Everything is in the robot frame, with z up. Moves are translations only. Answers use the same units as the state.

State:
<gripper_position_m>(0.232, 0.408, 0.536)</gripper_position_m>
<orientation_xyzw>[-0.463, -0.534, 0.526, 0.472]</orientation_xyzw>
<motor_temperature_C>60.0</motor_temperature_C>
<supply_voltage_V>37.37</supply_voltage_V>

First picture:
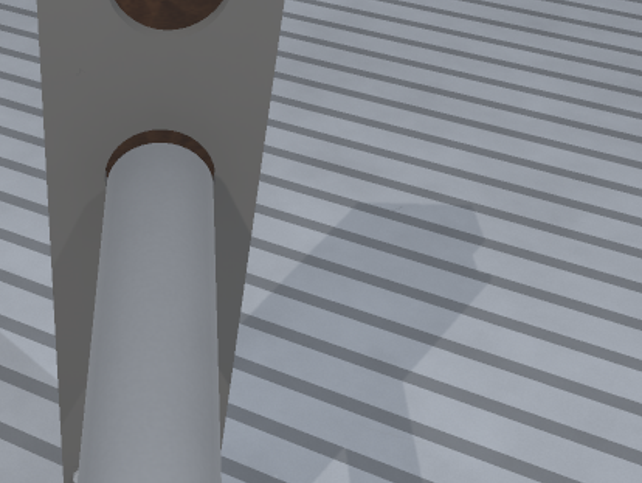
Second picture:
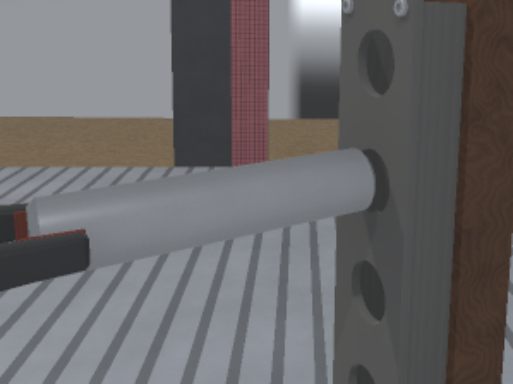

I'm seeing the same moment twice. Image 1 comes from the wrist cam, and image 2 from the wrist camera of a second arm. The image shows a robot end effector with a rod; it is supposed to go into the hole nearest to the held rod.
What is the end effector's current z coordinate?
0.536
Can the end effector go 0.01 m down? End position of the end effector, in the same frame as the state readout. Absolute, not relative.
(0.232, 0.408, 0.526)
